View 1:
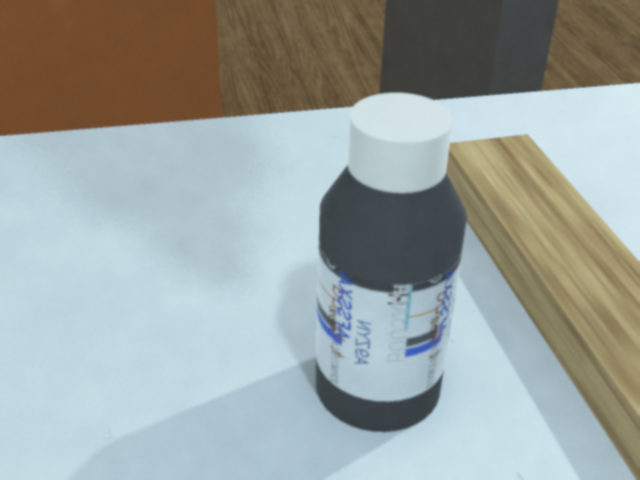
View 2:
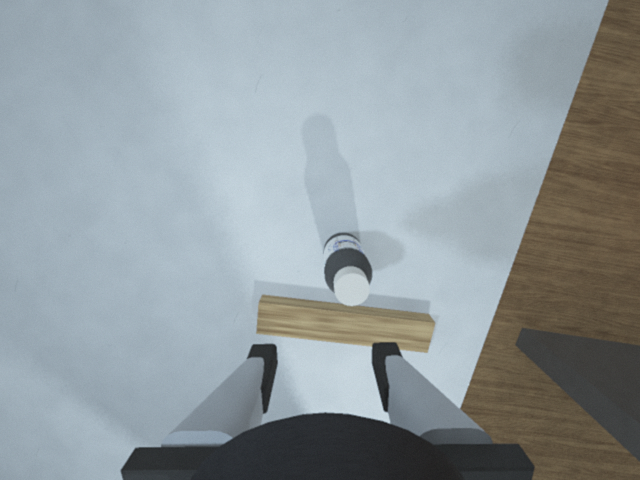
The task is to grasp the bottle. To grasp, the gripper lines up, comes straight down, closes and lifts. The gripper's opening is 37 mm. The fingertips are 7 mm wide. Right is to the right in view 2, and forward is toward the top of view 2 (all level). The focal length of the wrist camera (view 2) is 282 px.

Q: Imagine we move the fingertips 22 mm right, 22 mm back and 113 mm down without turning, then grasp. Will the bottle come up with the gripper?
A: Yes

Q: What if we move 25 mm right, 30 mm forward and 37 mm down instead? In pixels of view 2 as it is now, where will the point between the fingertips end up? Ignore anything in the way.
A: (374, 251)

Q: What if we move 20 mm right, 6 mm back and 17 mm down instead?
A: (368, 341)

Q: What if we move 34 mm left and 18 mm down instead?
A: (250, 328)

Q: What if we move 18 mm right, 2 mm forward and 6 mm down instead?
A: (368, 339)

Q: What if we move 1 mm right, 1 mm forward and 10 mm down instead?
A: (326, 335)

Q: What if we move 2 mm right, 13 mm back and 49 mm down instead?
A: (326, 317)

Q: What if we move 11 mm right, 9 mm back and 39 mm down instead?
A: (343, 321)

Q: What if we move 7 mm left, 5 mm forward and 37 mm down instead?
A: (309, 299)
